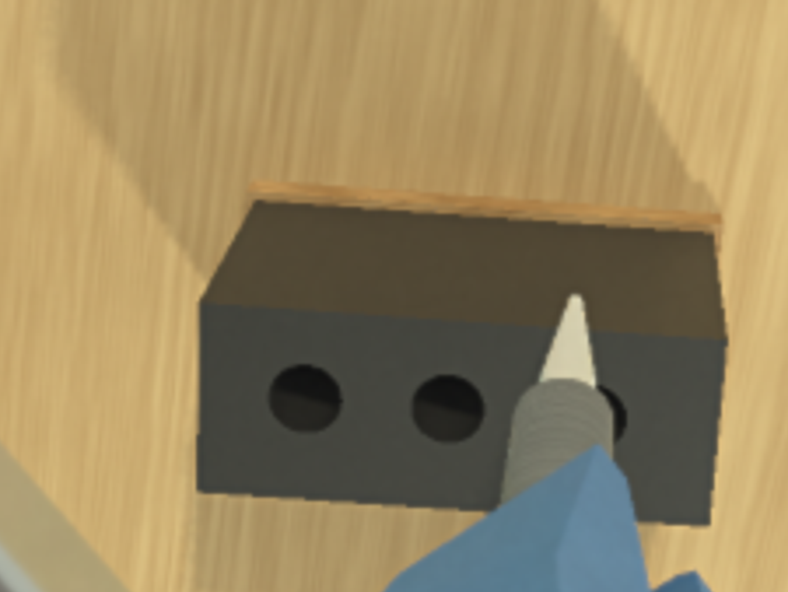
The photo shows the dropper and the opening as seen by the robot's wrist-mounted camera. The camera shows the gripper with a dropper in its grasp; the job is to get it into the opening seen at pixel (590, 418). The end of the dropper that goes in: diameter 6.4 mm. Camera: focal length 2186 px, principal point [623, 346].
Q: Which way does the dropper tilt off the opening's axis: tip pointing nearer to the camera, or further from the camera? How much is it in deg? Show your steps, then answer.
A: Tip at [575, 301]
30 mm back along its center line: [564, 417]
If it were straight, that would be at [569, 414]
The difference has a component of 3.6 px further from the camera
At about 10.7 px/mm, that's 3.6 / 10.7 = 0.3 mm
Its back end leans asin(0.3 / 30) = 1° that way, so its tip points nearer to the camera
=> nearer, 1 degree
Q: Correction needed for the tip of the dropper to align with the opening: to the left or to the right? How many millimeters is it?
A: right, 2.0 mm
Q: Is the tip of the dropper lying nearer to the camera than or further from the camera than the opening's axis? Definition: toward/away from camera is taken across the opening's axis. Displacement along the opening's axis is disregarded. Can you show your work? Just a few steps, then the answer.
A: Tip at [575, 301], opening at [590, 418]
Gap along the axis ≈ 11.7 mm
Pushed straight in, it lands at [577, 264]
Its miss has a component of 153.2 px nearer to the camera
Scale that way ≈ 8.87 px/mm
Offset = 153.2 / 8.87 = 17.3 mm
=> nearer
